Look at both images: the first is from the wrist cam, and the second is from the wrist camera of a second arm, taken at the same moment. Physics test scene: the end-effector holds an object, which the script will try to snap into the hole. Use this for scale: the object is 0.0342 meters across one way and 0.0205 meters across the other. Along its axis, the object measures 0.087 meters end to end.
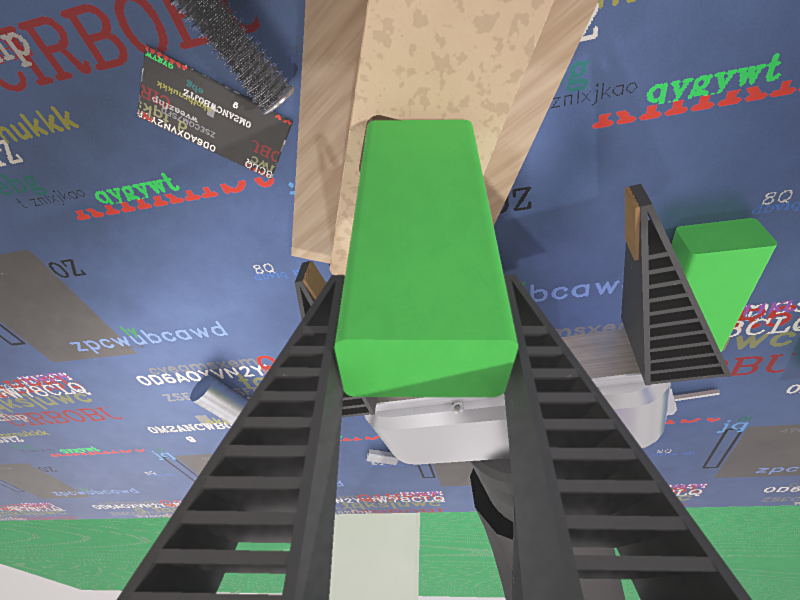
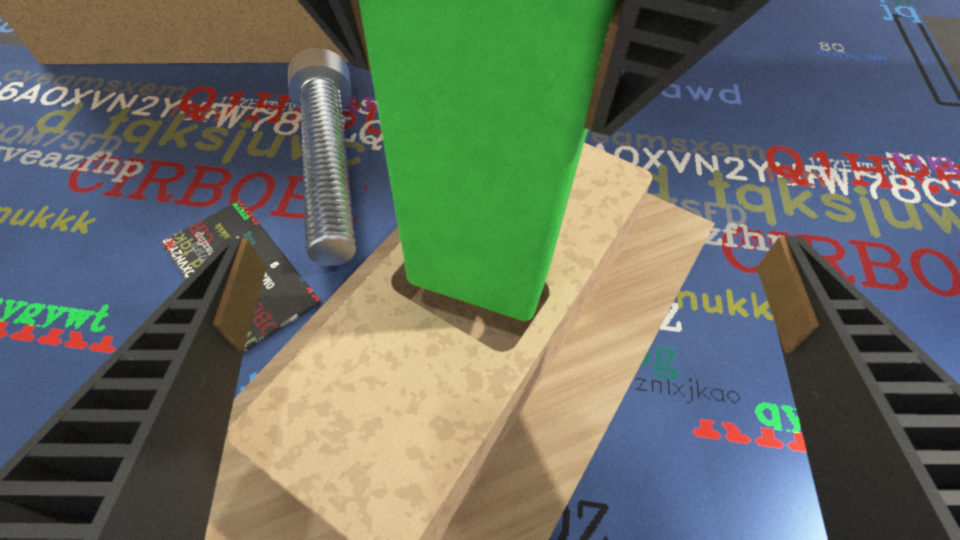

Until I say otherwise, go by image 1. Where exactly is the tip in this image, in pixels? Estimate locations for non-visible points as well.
[419, 150]

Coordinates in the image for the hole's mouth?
[416, 159]

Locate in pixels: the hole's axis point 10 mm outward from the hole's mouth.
[415, 174]

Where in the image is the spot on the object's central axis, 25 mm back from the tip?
[420, 192]

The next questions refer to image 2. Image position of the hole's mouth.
[469, 285]

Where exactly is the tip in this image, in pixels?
[479, 269]

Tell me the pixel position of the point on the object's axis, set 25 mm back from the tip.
[483, 211]

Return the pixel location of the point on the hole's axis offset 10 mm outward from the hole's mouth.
[469, 264]

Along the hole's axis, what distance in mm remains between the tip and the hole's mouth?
2.0 mm

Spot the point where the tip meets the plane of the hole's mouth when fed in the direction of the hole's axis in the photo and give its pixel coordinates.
[479, 273]

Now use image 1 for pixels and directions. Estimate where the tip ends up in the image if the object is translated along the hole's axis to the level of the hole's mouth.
[419, 147]

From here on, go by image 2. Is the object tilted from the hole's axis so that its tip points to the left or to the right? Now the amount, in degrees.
1 degree left

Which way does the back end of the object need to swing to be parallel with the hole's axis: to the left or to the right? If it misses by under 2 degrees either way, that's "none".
none

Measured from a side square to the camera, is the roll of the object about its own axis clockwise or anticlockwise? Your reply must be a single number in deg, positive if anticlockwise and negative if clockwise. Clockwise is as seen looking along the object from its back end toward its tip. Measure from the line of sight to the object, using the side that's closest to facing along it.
-17

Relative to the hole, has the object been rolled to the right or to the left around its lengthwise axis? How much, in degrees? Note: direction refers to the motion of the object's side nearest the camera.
14 degrees right

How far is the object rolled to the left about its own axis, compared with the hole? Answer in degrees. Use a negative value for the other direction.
-14

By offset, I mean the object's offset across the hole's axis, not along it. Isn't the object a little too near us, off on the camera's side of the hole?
No

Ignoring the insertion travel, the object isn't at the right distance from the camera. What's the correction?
Bring it closer to the camera.

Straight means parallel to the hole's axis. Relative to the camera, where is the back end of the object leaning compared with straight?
Toward the camera

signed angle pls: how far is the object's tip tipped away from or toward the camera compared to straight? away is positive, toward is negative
+3°

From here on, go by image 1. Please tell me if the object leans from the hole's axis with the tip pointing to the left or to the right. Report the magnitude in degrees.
2 degrees left

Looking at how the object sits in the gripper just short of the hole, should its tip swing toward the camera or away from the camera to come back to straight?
Its tip should swing 2° away from the camera.
